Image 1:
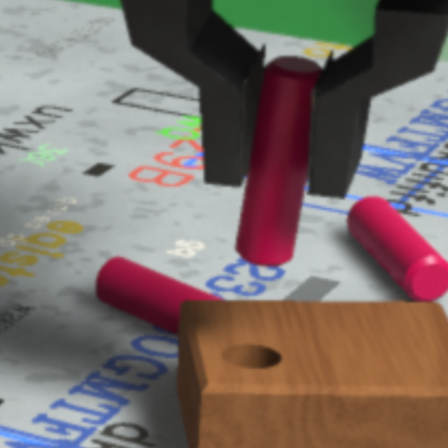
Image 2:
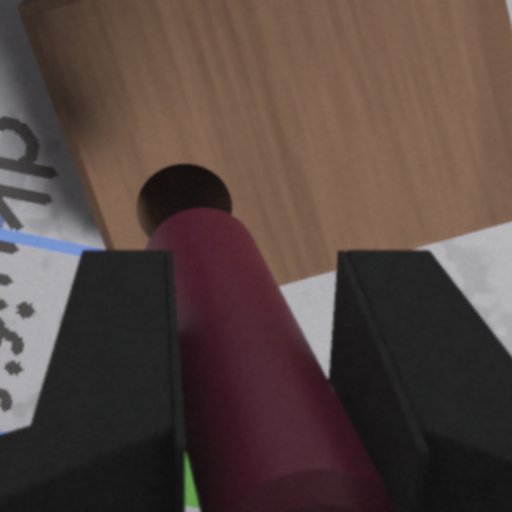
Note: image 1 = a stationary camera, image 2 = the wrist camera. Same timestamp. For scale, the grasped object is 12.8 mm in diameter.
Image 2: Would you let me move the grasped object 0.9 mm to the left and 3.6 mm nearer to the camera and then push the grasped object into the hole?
Not yet. That move goes the wrong way. Tilt the grasped object's tail end 5.7° to the left, pivoting on its tip. Shift the grasped object 0.9 mm to the left and 3.6 mm further from the camera. Then slide it straight in.
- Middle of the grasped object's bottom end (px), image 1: (262, 257)
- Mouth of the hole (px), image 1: (251, 356)
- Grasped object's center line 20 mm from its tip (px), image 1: (277, 175)
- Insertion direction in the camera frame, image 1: [0.04, 0.93, 0.37]
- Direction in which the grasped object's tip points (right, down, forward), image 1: [-0.06, 0.91, 0.41]
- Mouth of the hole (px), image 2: (184, 208)
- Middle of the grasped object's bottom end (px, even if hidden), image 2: (198, 255)
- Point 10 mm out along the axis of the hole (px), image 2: (188, 238)
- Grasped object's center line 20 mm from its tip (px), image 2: (233, 350)
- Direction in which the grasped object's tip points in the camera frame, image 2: [-0.05, -0.28, 0.96]
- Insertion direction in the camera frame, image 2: [0.05, -0.28, 0.96]
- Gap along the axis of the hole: 22.6 mm
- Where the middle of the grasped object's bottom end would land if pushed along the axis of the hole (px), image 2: (187, 183)
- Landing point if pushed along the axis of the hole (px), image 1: (257, 350)
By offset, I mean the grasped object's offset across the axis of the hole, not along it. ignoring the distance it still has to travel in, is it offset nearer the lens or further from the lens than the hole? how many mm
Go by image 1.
further from the lens, 3.6 mm
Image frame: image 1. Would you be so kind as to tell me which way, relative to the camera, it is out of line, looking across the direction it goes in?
Away from the camera
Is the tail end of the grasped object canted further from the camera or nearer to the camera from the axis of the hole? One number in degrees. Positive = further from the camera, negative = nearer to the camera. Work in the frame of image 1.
-1.0
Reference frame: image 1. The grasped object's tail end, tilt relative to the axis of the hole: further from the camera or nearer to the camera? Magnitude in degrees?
1.0° nearer
